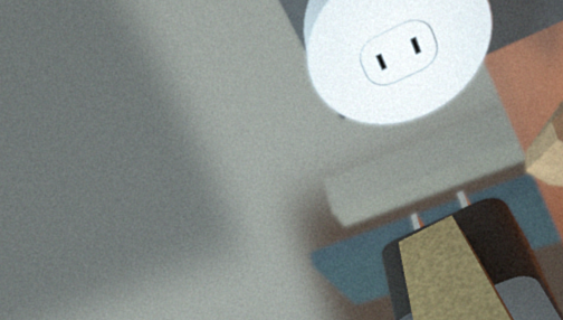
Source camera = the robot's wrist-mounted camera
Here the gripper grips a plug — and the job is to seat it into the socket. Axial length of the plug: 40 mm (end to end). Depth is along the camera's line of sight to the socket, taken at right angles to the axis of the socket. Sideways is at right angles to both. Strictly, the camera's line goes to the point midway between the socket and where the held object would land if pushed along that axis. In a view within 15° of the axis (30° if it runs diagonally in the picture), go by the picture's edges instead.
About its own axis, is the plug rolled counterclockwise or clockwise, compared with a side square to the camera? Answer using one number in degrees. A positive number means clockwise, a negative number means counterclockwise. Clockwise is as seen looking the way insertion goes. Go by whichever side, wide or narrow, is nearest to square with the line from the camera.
-11

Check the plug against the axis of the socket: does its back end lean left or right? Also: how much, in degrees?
Right, 1°

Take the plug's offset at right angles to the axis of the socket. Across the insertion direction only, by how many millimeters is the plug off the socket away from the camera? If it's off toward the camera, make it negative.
-3 mm

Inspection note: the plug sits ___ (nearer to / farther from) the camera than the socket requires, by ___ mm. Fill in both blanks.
Nearer to, 3 mm

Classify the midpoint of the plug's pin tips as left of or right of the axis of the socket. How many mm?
Left, 2 mm

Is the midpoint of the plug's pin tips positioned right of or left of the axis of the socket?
Left

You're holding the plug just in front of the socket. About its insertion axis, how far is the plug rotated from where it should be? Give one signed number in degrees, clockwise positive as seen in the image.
-7°

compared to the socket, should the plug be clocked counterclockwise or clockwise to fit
clockwise

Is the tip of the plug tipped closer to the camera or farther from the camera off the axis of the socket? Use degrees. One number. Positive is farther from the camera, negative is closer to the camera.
2

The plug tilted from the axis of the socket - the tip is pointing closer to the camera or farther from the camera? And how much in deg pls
Farther, 2°
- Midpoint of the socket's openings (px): [398, 53]
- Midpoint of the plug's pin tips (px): [440, 209]
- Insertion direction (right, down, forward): [0.05, -0.73, 0.68]
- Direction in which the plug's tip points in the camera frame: [0.06, -0.70, 0.71]
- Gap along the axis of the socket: 86 mm
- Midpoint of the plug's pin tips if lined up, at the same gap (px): [451, 214]
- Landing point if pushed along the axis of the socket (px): [390, 49]
